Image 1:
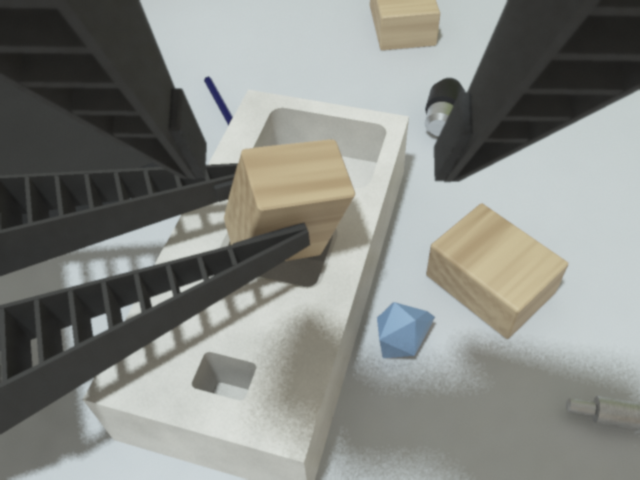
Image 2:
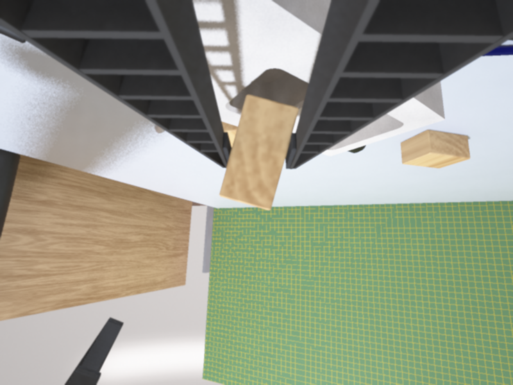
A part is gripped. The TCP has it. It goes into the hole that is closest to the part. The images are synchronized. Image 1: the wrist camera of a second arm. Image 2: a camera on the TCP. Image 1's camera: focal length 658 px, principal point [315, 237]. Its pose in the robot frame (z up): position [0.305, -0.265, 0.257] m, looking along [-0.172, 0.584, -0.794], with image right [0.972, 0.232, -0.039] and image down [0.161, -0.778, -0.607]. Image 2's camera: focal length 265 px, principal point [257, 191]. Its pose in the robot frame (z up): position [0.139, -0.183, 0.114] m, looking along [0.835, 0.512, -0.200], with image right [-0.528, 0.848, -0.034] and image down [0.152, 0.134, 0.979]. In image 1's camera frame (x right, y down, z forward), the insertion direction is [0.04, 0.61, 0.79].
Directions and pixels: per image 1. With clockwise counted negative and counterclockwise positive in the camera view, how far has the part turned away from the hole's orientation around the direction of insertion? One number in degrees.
+35°
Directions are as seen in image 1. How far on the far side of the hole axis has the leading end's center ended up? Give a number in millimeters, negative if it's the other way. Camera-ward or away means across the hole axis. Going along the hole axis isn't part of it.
0.5
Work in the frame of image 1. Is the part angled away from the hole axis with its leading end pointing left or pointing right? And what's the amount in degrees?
15° left
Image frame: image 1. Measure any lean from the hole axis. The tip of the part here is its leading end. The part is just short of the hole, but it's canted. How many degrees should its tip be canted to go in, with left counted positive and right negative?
-15°
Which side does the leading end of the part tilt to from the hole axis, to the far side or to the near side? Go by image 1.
Far side
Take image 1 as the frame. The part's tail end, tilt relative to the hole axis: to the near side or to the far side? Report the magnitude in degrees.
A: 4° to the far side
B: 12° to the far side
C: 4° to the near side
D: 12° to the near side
D
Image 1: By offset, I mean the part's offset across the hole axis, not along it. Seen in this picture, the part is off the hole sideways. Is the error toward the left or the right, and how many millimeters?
Toward the left, 1.1 mm
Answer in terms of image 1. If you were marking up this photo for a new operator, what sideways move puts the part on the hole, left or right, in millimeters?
Right, 1.1 mm
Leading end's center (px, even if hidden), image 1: [272, 235]
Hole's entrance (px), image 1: [277, 245]
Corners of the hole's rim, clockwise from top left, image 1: [242, 209], [335, 228], [314, 286], [216, 264]
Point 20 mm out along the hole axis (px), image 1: [272, 215]
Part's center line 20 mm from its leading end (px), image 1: [282, 211]
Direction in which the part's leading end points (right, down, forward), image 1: [-0.25, 0.46, 0.85]
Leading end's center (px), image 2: [272, 111]
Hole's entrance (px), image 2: [270, 100]
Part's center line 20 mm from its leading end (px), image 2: [261, 149]
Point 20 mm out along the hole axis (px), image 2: [270, 137]
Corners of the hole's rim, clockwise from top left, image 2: [226, 107], [272, 68], [321, 93], [269, 123]
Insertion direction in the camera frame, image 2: [0.03, -0.98, 0.20]
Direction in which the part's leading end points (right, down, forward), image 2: [0.27, -0.96, -0.03]
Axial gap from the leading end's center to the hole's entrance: 6.6 mm
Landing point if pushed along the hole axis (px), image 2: [272, 99]
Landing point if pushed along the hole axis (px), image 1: [274, 245]
